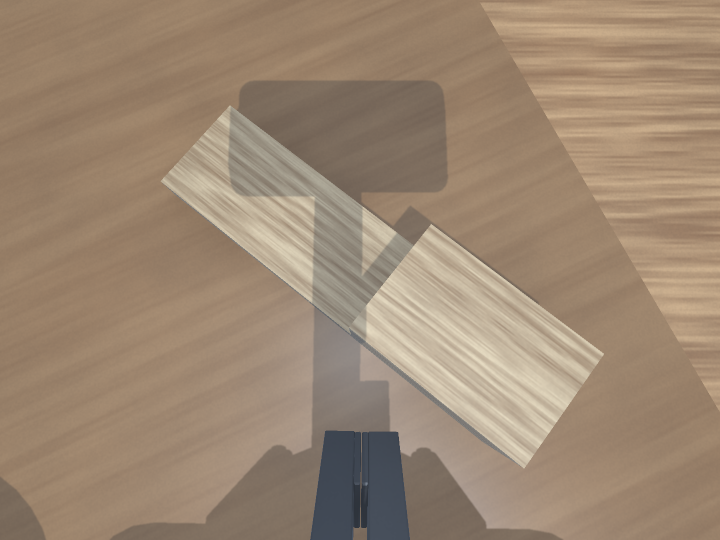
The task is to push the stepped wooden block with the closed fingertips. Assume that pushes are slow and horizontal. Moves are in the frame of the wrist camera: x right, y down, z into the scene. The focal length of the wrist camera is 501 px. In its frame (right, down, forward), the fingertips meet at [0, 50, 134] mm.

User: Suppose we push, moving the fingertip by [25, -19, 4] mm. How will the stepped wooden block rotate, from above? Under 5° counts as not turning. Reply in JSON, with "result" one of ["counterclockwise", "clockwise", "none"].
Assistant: {"result": "counterclockwise"}

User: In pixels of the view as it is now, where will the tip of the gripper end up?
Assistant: [452, 379]

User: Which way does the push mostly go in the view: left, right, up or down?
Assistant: right

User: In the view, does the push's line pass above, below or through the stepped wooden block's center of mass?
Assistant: Below it
